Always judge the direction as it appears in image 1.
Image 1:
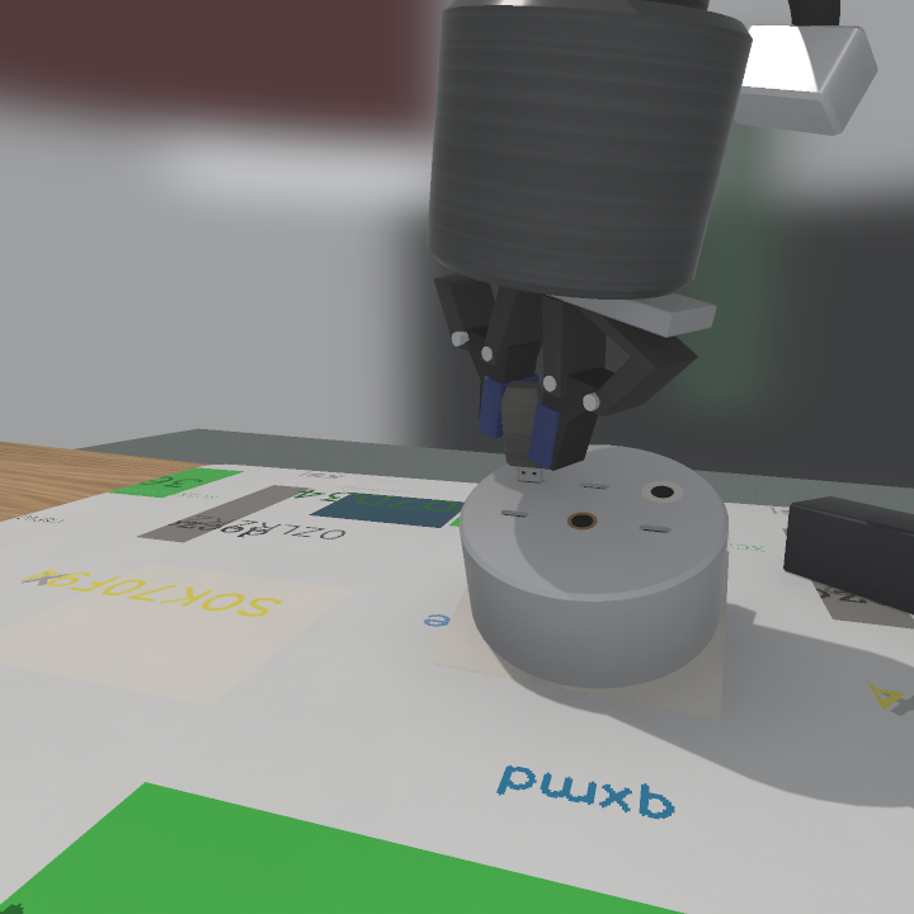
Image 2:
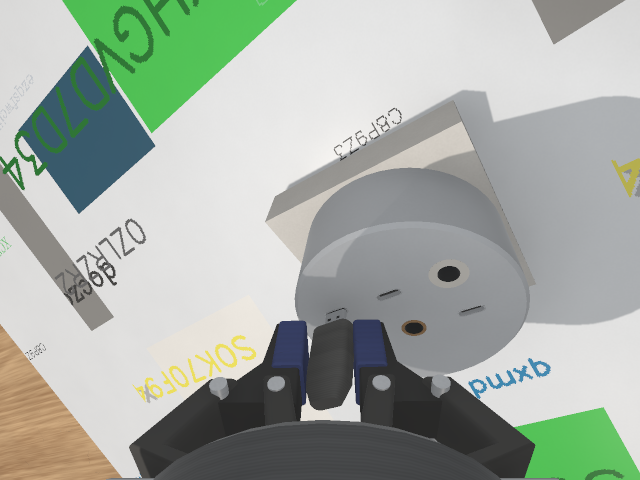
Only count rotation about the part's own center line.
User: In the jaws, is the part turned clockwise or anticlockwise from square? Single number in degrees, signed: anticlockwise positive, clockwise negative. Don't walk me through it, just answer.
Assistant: 31
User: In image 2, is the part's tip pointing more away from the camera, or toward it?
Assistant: Away
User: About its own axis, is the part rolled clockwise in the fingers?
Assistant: No
